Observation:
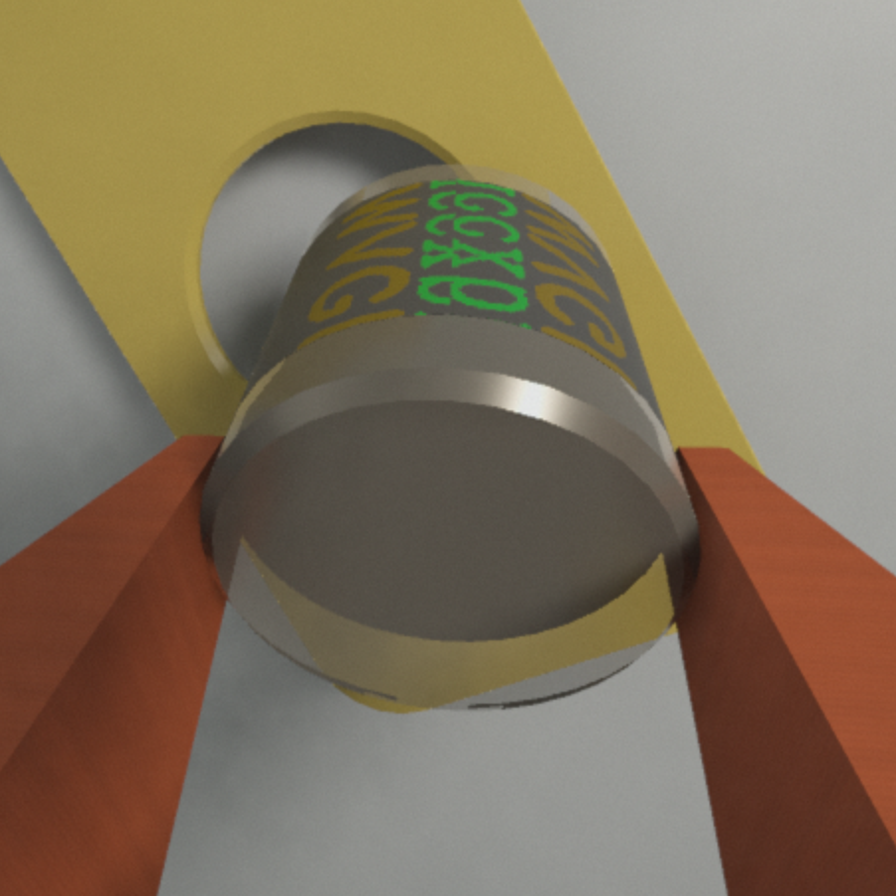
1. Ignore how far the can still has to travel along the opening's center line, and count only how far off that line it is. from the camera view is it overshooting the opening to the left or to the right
to the right
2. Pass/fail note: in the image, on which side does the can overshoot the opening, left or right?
Right
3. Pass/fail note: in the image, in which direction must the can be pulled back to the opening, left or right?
Left
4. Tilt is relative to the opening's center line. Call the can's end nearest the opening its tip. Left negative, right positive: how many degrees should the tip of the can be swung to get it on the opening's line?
6°
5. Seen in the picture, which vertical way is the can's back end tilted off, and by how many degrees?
Down, 18°
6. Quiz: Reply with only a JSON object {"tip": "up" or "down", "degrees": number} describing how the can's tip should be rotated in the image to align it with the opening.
{"tip": "down", "degrees": 18}
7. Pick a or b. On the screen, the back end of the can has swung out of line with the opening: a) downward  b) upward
a
